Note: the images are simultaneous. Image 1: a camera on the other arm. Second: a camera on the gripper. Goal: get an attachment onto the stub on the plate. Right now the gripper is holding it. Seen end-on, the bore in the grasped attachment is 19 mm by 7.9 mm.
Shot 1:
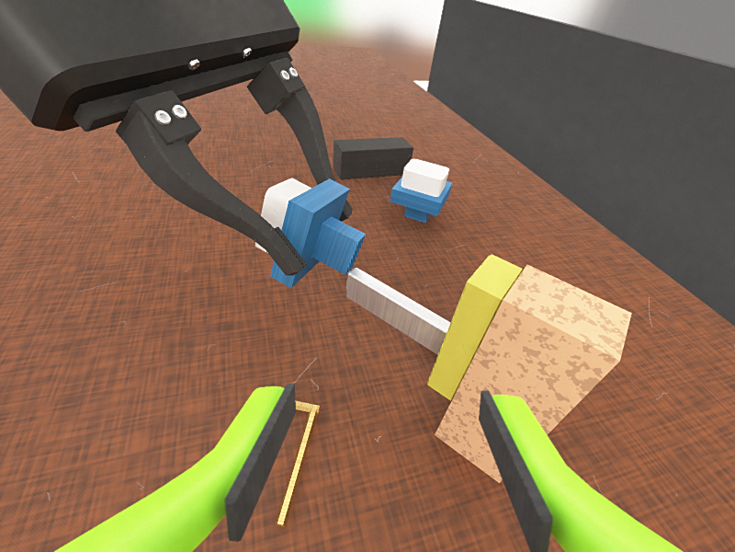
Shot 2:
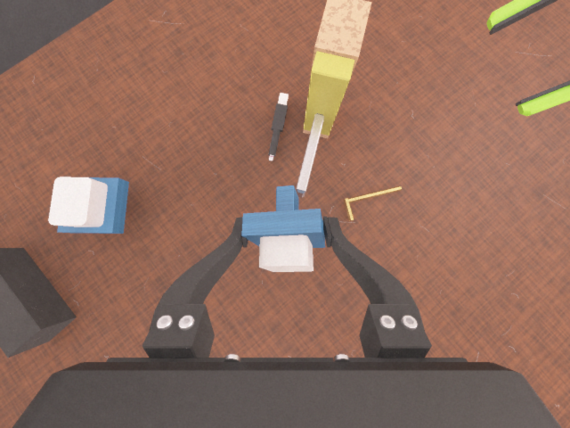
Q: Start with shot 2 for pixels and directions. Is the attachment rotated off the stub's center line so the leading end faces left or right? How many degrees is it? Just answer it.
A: 14° left

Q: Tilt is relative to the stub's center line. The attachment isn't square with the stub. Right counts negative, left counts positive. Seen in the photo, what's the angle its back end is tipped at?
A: -14°

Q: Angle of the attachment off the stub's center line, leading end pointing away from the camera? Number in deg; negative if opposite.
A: 12

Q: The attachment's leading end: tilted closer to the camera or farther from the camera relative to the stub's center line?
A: Farther

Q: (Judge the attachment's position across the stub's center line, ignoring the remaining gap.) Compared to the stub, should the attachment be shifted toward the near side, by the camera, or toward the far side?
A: Toward the far side, 11.8 mm.

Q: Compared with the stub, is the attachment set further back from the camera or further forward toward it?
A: Further forward

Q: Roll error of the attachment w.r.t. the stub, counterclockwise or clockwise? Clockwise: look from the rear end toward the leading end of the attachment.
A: Counterclockwise

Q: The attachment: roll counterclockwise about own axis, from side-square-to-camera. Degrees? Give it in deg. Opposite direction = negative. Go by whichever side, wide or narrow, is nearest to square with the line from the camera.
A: 11

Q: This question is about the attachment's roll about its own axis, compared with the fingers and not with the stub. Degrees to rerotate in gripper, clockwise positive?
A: +11°
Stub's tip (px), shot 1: (349, 281)
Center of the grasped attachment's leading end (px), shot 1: (355, 254)
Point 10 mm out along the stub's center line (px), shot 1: (335, 272)
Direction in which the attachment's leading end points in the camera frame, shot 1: [0.88, 0.46, -0.10]
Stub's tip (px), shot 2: (299, 195)
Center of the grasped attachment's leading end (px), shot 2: (288, 192)
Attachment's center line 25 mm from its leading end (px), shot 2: (288, 227)
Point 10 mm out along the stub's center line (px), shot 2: (296, 207)
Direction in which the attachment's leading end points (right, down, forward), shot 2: [0.00, -0.95, 0.33]
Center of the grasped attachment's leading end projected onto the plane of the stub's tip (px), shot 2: (289, 188)
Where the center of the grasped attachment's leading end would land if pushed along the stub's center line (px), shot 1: (360, 257)
